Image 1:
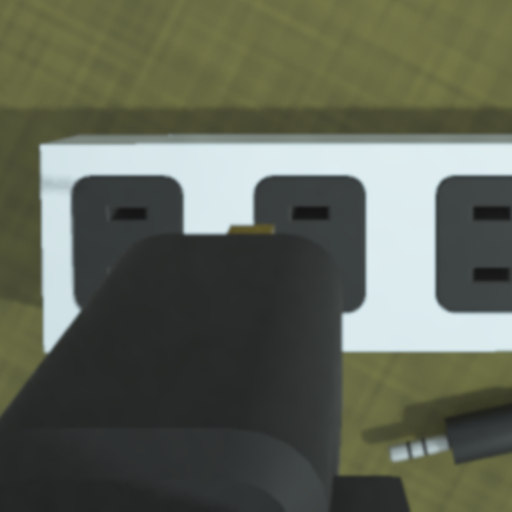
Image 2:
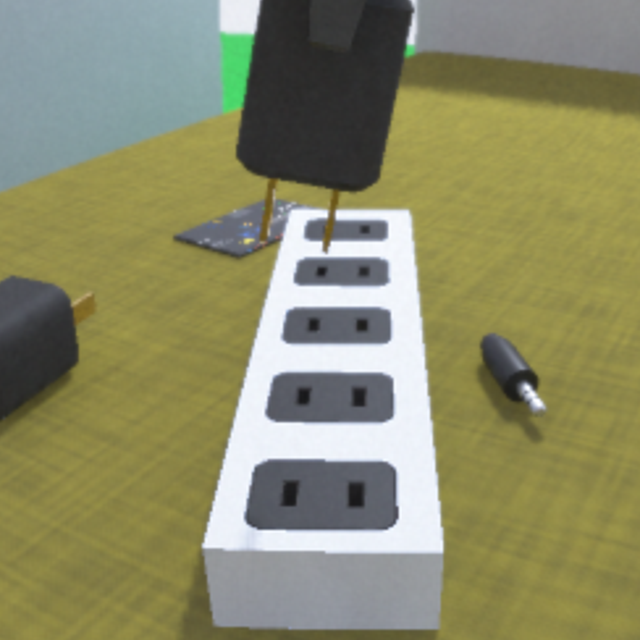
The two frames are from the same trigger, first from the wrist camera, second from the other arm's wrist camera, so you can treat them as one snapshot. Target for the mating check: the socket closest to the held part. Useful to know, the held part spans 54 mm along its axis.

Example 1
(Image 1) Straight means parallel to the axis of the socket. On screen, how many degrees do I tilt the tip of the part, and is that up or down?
11°, down

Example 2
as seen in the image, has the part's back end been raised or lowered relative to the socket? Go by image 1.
it's been lowered.

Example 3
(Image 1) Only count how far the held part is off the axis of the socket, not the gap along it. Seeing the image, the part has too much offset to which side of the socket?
The left

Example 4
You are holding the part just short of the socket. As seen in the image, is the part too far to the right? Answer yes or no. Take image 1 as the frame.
No

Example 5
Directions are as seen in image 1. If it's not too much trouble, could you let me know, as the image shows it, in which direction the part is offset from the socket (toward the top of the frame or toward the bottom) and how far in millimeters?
Toward the top of the frame, 6.5 mm

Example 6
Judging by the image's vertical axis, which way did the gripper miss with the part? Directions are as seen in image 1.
Up
